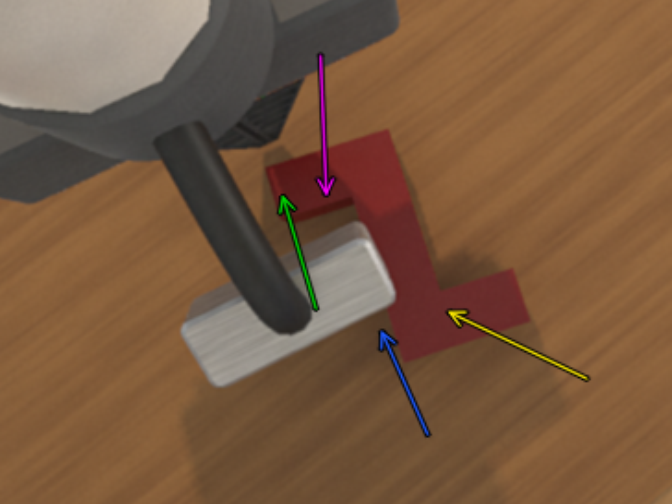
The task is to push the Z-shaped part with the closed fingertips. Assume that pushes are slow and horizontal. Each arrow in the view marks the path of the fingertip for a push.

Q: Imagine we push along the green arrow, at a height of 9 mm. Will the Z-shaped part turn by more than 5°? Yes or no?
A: Yes
